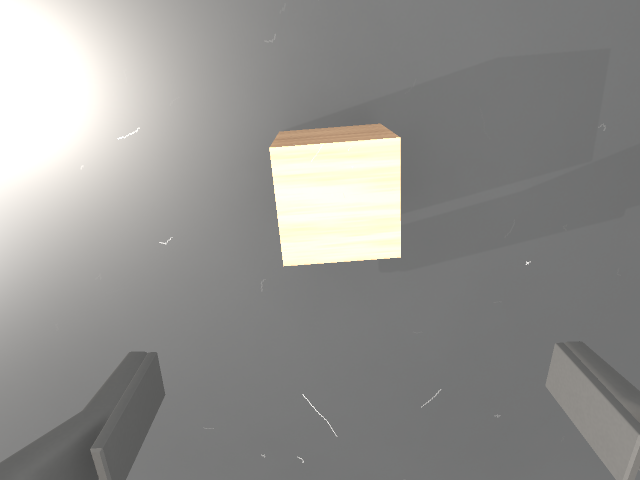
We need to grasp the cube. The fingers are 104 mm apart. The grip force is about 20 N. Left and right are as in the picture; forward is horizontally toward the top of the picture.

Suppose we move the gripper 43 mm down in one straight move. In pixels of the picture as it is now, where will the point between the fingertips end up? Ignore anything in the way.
[344, 291]

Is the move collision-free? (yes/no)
no

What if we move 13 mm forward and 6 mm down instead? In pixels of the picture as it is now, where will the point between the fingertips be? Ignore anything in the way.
[355, 316]
